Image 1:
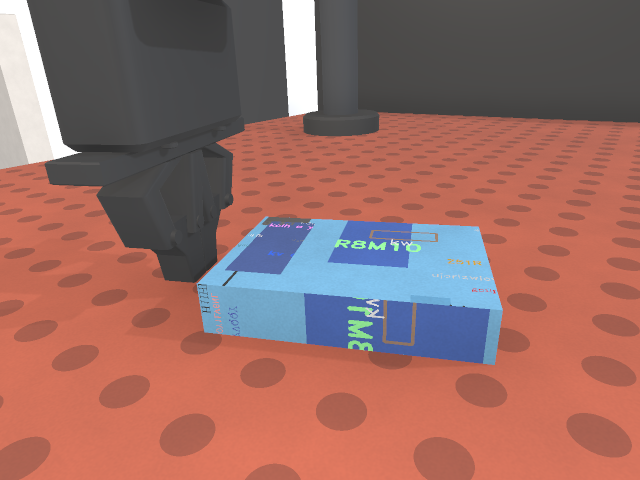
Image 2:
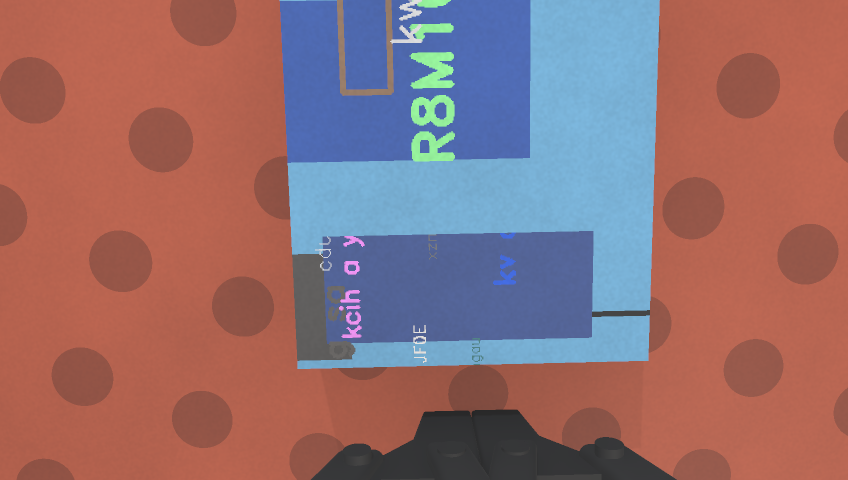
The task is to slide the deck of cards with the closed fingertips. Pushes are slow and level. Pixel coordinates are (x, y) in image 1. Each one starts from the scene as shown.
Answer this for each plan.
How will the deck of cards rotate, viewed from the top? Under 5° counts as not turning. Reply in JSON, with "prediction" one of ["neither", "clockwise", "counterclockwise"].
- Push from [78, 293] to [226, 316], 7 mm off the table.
{"prediction": "counterclockwise"}
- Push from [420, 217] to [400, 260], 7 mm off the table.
{"prediction": "clockwise"}
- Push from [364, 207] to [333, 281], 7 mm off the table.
{"prediction": "counterclockwise"}
